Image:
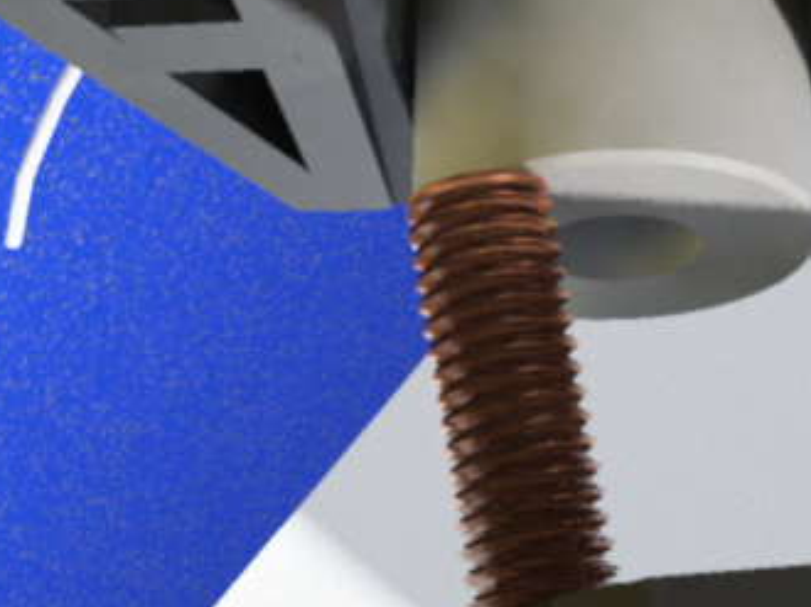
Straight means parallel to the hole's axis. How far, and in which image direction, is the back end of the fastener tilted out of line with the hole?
9° to the right

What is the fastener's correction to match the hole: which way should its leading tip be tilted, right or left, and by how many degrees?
Right, 9 degrees

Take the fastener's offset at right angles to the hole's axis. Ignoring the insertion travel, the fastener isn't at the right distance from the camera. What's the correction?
Move it farther from the camera.

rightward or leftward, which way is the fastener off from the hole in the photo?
leftward

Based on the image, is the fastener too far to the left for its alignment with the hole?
Yes

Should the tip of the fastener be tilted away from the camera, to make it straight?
Yes

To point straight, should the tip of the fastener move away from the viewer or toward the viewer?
away

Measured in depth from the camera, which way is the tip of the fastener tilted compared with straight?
Toward the camera
